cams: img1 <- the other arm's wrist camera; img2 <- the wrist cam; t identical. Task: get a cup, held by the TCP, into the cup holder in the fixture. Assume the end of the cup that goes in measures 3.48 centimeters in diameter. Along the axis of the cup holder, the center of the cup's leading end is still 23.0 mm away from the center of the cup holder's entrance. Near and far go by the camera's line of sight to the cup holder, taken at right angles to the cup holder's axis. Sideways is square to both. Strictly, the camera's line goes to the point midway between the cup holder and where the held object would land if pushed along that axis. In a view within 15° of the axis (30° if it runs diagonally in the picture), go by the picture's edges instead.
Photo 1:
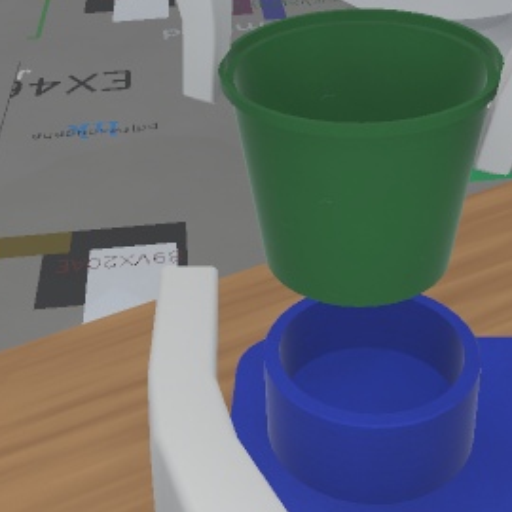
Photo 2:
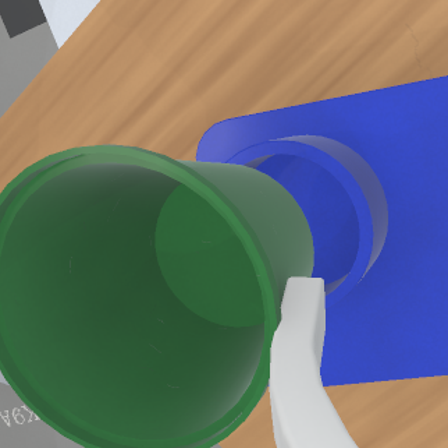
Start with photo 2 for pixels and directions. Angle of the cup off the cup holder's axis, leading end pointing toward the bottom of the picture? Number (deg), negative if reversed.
0
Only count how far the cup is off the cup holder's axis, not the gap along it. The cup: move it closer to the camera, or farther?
Closer
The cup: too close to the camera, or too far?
Too far
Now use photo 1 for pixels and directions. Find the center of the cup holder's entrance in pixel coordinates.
[370, 348]
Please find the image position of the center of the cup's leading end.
[356, 249]
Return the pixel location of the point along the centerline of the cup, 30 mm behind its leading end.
[358, 107]
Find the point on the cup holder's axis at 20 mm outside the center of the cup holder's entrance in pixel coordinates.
[372, 267]
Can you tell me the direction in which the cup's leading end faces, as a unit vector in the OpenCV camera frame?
[0.06, 0.84, 0.54]
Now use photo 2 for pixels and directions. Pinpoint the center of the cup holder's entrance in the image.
[284, 231]
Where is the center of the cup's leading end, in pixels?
[231, 249]
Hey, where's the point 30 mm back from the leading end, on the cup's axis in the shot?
[152, 294]
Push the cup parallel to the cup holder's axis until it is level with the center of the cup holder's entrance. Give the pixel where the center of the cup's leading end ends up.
[271, 226]
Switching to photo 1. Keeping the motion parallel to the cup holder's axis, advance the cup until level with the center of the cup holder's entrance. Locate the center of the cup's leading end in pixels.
[355, 342]
